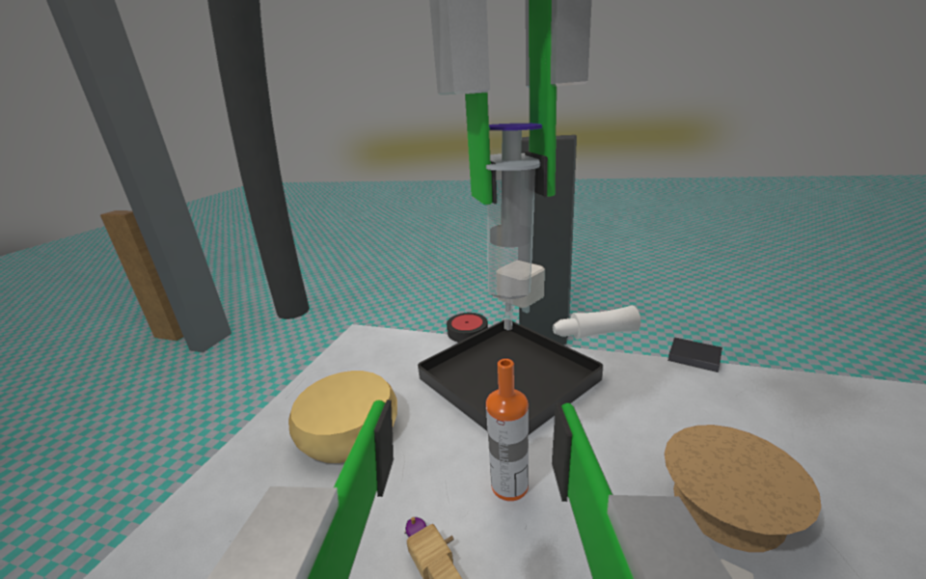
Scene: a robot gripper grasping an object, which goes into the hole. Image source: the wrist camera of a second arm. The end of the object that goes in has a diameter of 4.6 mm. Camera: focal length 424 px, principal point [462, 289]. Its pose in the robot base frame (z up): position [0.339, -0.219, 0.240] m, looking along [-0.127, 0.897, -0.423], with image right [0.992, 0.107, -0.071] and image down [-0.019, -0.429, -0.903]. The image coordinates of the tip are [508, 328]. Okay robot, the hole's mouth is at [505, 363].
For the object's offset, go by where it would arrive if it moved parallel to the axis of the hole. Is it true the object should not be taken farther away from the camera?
Yes
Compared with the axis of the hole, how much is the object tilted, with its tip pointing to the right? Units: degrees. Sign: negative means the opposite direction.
-2
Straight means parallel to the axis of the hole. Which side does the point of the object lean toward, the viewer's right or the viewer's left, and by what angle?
The viewer's left, 2°
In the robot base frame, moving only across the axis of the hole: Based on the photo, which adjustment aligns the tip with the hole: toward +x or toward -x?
-x
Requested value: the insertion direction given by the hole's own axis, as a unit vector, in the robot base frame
[0.00, 0.00, -1.00]
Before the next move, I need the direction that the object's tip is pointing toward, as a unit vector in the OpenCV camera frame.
[0.03, 0.91, 0.41]
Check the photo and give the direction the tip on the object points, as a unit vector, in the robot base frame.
[-0.04, -0.02, -1.00]
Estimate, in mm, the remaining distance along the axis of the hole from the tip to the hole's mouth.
21 mm
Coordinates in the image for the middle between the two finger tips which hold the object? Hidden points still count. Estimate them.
[512, 195]
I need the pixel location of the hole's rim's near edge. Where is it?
[505, 366]
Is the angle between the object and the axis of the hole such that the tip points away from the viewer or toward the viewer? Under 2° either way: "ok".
ok
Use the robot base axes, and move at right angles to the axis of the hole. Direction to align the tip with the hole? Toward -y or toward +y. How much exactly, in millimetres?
3 mm -y
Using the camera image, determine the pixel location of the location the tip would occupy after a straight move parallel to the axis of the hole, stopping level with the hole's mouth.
[509, 360]
